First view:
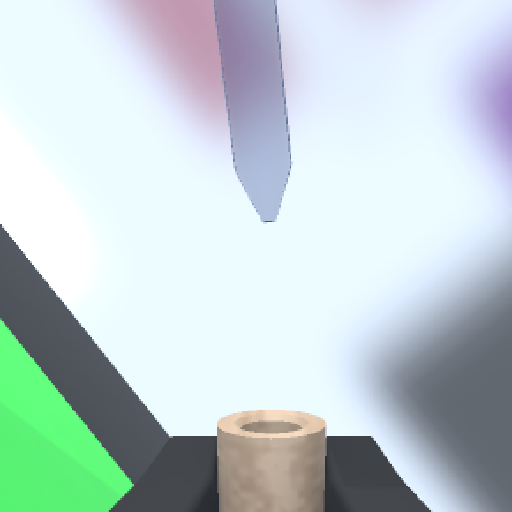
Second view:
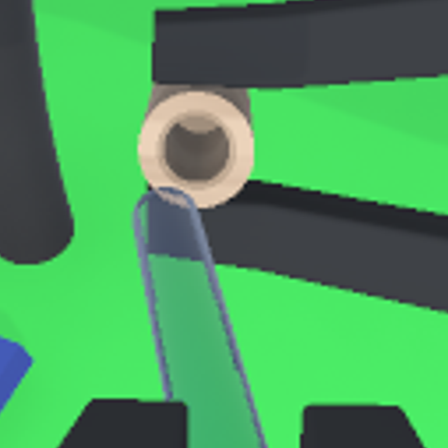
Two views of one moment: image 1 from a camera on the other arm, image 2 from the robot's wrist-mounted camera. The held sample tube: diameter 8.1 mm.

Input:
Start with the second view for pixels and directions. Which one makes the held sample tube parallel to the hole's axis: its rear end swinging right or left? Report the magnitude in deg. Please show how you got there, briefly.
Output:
Tip at (160, 198)
50 mm back along its center line: (203, 375)
If it were straight, that would be at (141, 318)
The difference has a component of 60.1 px right
At about 10.47 px/mm, that's 60.1 / 10.47 = 5.7 mm
Its rear end leans asin(5.7 / 50) = 7° that way, so its tip points left
So: Left, 7°
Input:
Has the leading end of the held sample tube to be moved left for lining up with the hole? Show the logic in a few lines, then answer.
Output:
Tip at (160, 198), hole at (196, 150)
Gap along the axis ≈ 29.1 mm
Pushed straight in, it lands at (168, 151)
Its miss has a component of 28.5 px left
Scale that way ≈ 7.02 px/mm
Offset = 28.5 / 7.02 = 4.1 mm
So: No
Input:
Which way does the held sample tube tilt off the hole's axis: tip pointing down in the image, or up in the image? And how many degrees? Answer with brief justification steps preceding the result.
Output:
Tip at (160, 198)
50 mm back along its center line: (203, 375)
If it were straight, that would be at (141, 318)
The difference has a component of 60.2 px down in the image
At about 9.95 px/mm, that's 60.2 / 9.95 = 6.1 mm
Its rear end leans asin(6.1 / 50) = 7° that way, so its tip points up in the image
So: Up, 7°
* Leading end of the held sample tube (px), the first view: (269, 221)
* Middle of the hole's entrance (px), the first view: (271, 422)
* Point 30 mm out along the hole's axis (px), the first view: (271, 215)
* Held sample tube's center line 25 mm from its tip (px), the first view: (247, 23)
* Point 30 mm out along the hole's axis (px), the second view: (193, 198)
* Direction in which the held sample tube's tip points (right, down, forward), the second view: [-0.14, -0.48, 0.86]
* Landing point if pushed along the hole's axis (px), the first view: (269, 416)
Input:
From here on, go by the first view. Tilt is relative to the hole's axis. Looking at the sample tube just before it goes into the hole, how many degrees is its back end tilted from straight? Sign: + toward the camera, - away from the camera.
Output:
+7°
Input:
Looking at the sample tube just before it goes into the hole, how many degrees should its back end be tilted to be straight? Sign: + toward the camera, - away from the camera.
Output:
-7°
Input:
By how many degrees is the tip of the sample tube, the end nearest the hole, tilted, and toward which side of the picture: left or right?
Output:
7° to the right
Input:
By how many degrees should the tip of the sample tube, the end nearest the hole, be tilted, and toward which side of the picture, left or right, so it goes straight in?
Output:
7° to the left
